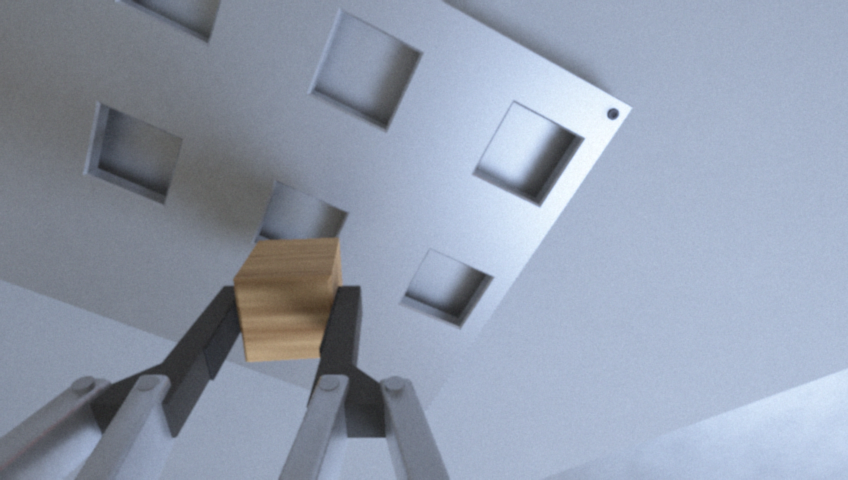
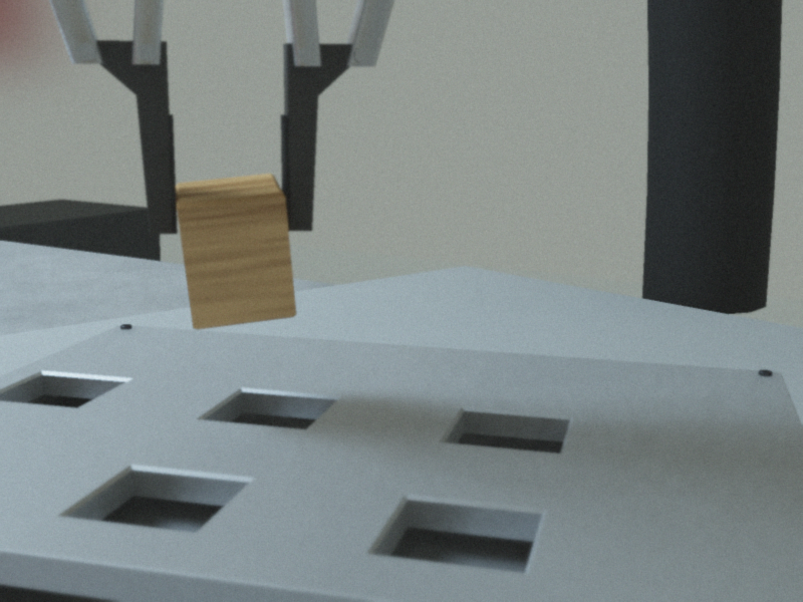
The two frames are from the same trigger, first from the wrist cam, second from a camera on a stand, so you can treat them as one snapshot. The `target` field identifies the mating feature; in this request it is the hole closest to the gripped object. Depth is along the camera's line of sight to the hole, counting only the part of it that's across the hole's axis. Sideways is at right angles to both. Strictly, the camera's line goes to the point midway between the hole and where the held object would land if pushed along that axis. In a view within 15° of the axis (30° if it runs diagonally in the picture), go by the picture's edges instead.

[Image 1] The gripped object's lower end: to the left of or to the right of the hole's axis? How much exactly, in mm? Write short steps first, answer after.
Leading end at (303, 274), hole at (299, 228)
Gap along the axis ≈ 28.6 mm
Pushed straight in, it lands at (318, 239)
Its miss has a component of 22.3 px right
Scale that way ≈ 2.42 px/mm
Offset = 22.3 / 2.42 = 9.2 mm
Answer: 9.2 mm right

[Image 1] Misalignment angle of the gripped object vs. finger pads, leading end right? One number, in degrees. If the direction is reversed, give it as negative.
-5

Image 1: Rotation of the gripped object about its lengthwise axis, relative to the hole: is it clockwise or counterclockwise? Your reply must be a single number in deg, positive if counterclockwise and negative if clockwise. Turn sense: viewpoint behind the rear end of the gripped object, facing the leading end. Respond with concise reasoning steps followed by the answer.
Across its leading end, its midline runs from (267, 275) to (339, 272)
Matched to the hole, that would run from (269, 260) to (336, 286)
So it's rolled about 26° counterclockwise
Answer: +26

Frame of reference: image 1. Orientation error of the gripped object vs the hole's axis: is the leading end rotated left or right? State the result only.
left

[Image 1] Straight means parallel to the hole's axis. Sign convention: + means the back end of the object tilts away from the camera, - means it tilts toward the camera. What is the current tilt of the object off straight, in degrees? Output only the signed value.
-9
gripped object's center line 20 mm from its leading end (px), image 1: (294, 298)
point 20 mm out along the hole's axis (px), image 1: (287, 250)
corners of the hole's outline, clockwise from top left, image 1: (276, 182), (346, 213), (320, 270), (253, 243)
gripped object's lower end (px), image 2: (241, 308)
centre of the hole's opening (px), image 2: (271, 407)
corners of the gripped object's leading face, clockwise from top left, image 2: (193, 299), (282, 288), (292, 317), (196, 329)
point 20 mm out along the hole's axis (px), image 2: (270, 340)
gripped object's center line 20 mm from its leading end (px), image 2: (234, 241)
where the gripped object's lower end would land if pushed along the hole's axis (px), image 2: (243, 403)

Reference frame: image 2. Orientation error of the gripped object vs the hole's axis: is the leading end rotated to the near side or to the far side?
far side
